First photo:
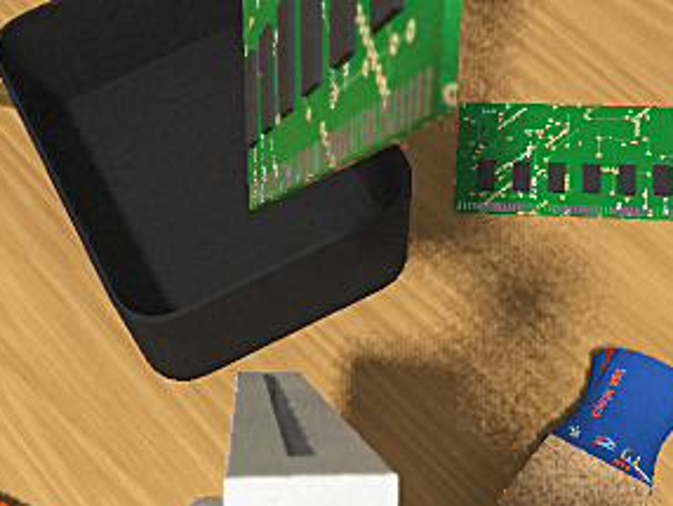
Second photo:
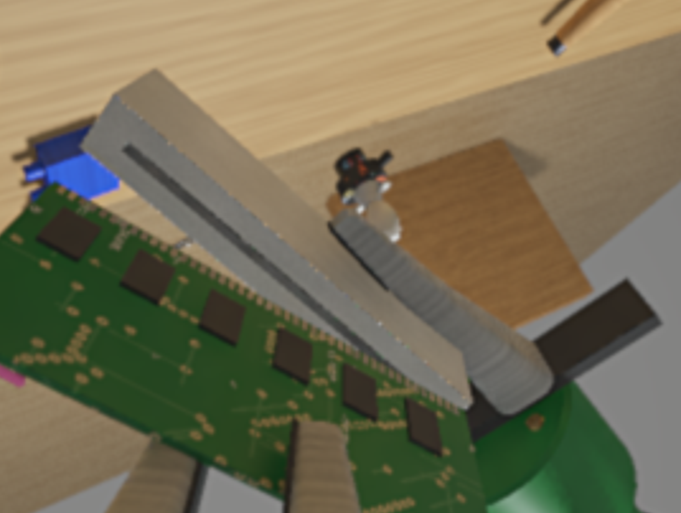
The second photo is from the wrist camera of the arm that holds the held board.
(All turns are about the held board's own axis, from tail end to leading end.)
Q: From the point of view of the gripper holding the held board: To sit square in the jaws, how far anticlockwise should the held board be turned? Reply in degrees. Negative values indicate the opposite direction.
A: +28
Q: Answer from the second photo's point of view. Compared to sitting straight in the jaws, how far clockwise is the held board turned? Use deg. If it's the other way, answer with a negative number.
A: +28
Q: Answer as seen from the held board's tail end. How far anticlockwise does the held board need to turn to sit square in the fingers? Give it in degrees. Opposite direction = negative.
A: +28
